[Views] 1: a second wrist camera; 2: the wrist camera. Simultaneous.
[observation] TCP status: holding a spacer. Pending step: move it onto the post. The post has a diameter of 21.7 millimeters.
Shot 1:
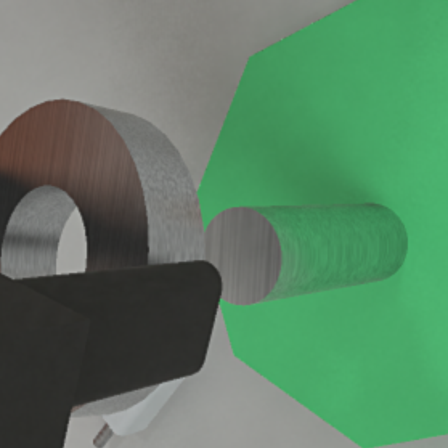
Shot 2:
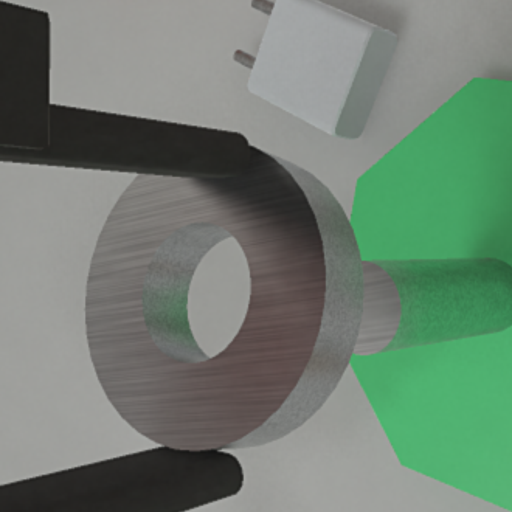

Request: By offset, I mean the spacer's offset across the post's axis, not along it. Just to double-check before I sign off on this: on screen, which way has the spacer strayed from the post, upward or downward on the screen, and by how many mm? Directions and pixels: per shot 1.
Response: Upward, 1.6 mm
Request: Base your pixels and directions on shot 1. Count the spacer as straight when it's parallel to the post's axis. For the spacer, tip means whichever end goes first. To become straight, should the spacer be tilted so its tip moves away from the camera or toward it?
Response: It should be tilted so its tip moves away from the camera.
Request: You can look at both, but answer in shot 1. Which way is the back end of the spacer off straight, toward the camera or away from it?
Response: Away from the camera, by 7.0°.
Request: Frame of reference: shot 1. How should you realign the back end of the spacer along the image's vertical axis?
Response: Tilt it down
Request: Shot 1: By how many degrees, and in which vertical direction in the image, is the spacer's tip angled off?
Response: 7.6° down
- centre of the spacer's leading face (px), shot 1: (97, 261)
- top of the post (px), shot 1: (239, 256)
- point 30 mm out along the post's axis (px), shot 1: (151, 265)
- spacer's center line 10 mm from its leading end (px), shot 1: (53, 258)
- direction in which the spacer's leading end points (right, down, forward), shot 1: [0.71, 0.08, 0.70]
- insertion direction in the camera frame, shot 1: [0.61, -0.04, 0.79]
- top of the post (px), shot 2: (360, 307)
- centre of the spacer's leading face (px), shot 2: (237, 299)
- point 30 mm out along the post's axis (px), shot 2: (275, 316)
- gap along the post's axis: 41.4 mm
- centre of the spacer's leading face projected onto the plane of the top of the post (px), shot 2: (361, 291)
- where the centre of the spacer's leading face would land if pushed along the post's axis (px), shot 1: (225, 250)
